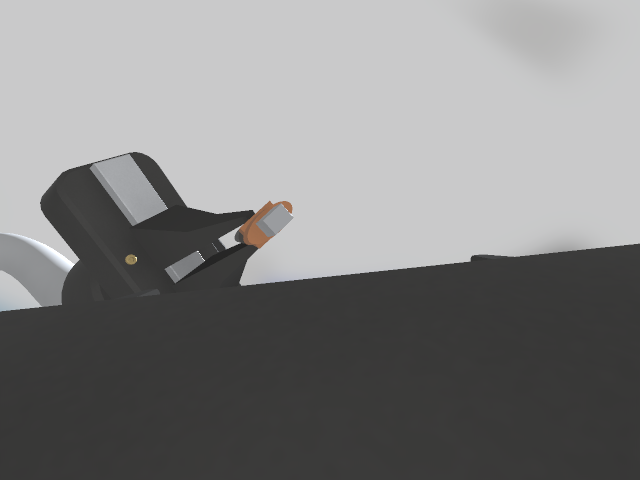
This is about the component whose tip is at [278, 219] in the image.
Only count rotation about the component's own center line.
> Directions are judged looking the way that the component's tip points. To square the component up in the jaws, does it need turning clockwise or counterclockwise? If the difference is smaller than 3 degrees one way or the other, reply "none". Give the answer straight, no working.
counterclockwise

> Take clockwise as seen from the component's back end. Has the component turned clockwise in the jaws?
yes

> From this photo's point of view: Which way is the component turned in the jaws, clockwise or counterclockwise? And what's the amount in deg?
counterclockwise, 10 degrees
